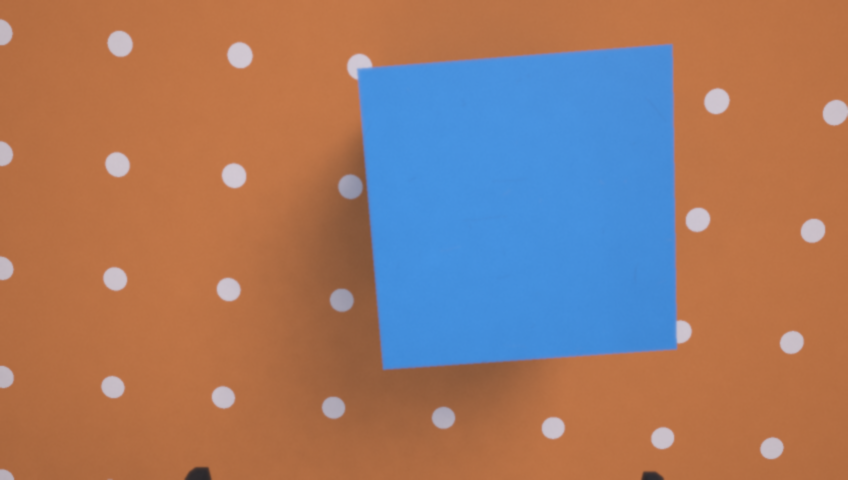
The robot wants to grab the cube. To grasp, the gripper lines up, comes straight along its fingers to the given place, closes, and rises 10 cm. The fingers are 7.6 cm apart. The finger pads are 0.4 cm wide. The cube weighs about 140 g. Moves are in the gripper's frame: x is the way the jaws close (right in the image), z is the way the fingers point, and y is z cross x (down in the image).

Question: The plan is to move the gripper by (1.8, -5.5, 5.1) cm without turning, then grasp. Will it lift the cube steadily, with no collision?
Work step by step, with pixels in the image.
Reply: Open fingertips: (332, 95) and (690, 98)
Their height above the table: 3.1 cm
Way in: clear.
The fingers overlap it by 2.5 cm from their tips.
Width at the pads: 5.4 cm
Once gripped, the pads press on it head-on.
Weight: about 140 g
Center of mass: (501, 203)
The pads can hold that.
Answer: Yes
